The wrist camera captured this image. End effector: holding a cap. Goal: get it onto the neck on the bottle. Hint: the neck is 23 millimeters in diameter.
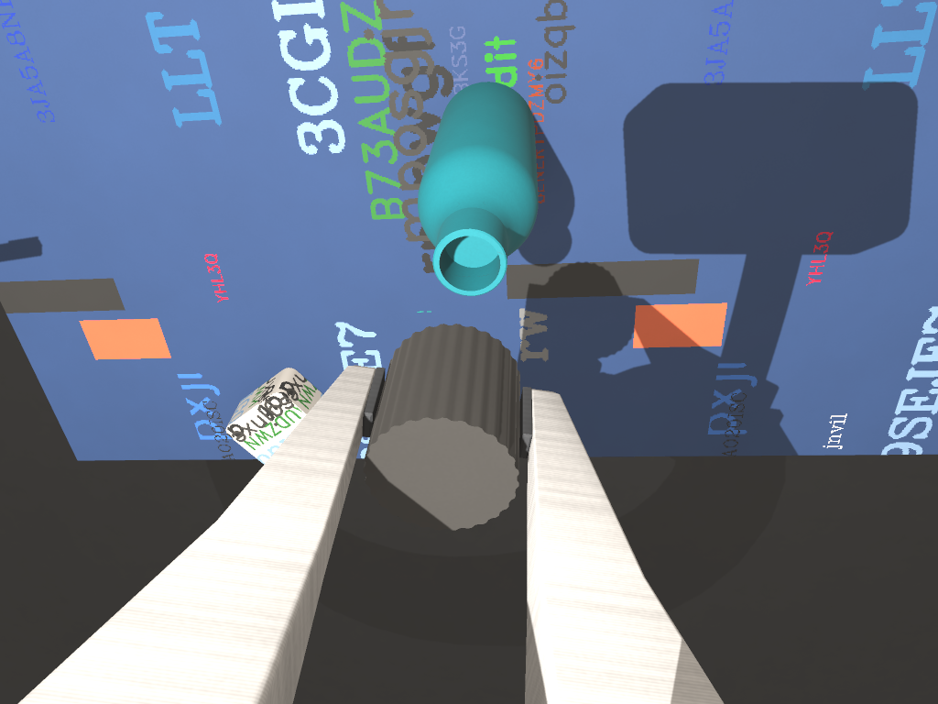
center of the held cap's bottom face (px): x=454, y=379
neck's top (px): x=469, y=264
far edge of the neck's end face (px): x=465, y=295
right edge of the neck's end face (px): x=505, y=268
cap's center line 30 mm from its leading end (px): x=441, y=474
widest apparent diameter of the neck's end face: 72 px
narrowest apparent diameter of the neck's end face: 64 px
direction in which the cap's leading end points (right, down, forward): [0.07, -0.57, 0.82]
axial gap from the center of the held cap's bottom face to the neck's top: 68.3 mm
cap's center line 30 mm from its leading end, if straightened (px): x=441, y=471
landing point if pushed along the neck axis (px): x=471, y=247
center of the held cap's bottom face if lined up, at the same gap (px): x=451, y=399
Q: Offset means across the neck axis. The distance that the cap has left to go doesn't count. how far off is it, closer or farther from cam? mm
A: closer, 5.8 mm
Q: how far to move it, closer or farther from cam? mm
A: farther, 5.8 mm
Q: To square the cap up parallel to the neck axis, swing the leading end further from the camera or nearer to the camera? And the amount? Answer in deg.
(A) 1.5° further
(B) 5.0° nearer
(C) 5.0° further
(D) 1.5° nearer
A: A
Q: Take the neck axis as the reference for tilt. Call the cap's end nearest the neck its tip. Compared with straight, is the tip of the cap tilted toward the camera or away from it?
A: The tip is tilted 1.5° toward the camera.
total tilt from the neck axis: 1.5°
